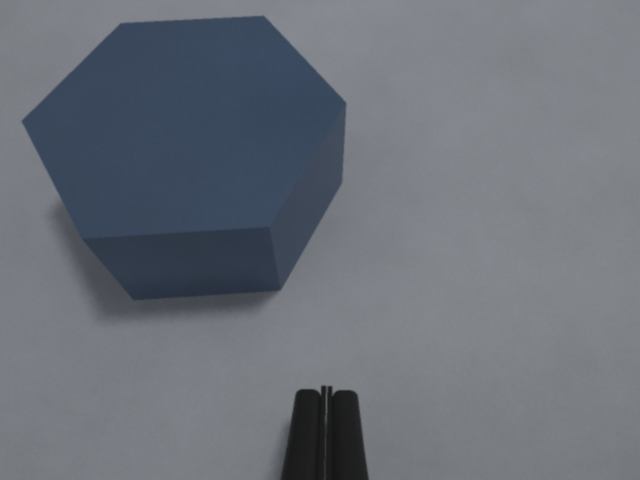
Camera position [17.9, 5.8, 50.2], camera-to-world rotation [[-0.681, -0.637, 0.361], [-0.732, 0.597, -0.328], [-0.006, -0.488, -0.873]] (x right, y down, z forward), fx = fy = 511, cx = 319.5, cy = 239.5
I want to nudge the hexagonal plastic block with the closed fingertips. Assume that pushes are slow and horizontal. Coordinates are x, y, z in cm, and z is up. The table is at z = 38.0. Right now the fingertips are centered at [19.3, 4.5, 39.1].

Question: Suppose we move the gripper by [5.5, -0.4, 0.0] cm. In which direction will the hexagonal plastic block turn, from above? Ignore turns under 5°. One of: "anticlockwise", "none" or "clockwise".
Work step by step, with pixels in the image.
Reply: The push goes from [326, 419] to [186, 239].
In the image, it goes mostly up.
The center of mass is at [200, 155]. Projected to the push's height, it's at [204, 168].
The push's line passes left of the center of mass.
Pushing up, left of the center of mass, turns it clockwise.
Answer: clockwise
